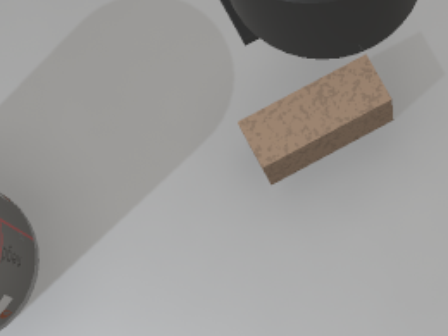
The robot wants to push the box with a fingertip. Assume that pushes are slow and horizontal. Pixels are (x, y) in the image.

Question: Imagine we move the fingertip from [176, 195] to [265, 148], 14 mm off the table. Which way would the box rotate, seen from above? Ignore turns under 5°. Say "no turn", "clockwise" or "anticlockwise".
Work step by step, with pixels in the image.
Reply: In the image, it goes mostly right.
The center of mass is at [317, 121].
The push's line passes through the center of mass.
Pushing right, through the center of mass, slides it with almost no turn.
Answer: no turn
